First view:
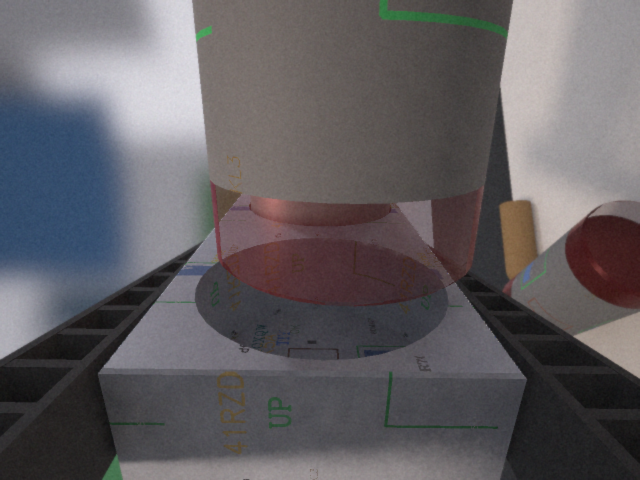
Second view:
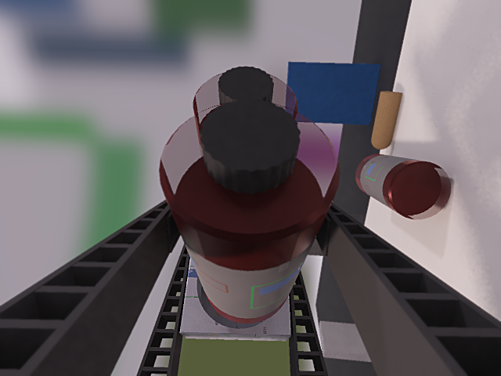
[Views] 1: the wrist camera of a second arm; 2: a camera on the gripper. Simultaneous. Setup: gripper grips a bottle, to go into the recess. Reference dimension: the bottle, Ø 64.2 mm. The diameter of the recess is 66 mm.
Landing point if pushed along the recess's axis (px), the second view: (247, 280)
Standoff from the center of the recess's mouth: 9.2 mm
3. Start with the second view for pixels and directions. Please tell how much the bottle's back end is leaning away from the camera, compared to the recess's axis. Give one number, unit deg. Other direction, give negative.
1
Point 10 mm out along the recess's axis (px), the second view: (240, 277)
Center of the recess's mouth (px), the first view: (321, 280)
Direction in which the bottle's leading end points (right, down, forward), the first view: [0.00, 0.94, 0.34]
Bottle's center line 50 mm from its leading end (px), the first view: (347, 36)
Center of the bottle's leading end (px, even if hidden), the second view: (247, 277)
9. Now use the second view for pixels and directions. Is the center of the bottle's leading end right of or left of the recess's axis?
Right
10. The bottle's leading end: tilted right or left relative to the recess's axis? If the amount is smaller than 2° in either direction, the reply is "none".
none
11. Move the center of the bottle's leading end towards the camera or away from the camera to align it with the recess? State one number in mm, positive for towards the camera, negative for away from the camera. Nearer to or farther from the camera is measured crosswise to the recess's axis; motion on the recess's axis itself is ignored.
0.7
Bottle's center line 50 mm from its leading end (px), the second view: (247, 250)
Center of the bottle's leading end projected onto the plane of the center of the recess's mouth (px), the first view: (341, 279)
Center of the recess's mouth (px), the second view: (240, 281)
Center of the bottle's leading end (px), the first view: (342, 248)
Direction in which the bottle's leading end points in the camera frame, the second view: [-0.02, 0.57, 0.82]
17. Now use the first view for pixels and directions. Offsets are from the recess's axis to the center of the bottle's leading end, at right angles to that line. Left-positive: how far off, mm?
-5.3 mm
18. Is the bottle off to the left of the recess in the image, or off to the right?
It's off to the right.
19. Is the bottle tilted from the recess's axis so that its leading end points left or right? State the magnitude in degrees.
Right, 1°
